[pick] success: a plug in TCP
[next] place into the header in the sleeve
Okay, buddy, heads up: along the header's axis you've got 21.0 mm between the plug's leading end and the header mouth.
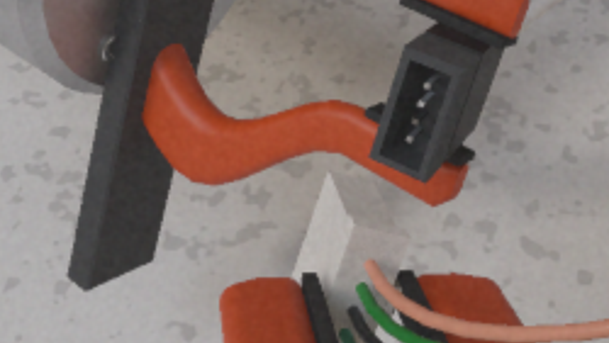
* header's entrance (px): [414, 116]
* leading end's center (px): [331, 228]
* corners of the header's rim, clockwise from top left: [409, 59], [452, 76], [418, 172], [378, 154]
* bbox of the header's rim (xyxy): [378, 59, 452, 172]
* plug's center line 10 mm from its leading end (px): [348, 275]
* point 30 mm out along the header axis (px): [314, 207]
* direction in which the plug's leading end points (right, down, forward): [-0.03, -0.29, 0.96]
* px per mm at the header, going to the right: 8.1
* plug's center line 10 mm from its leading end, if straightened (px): [291, 267]
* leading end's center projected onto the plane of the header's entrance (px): [397, 163]
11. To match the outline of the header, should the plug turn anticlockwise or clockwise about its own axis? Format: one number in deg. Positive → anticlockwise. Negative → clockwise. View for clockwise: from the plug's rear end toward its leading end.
2
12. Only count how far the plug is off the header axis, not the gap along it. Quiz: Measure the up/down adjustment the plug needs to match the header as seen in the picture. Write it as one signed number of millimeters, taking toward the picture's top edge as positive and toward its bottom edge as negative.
+6.5 mm
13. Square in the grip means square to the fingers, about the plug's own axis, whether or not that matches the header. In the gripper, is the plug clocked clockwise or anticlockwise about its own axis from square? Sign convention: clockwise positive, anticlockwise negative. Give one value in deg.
16
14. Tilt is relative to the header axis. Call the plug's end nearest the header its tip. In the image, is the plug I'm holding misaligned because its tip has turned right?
No
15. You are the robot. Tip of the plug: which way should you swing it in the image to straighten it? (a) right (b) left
a
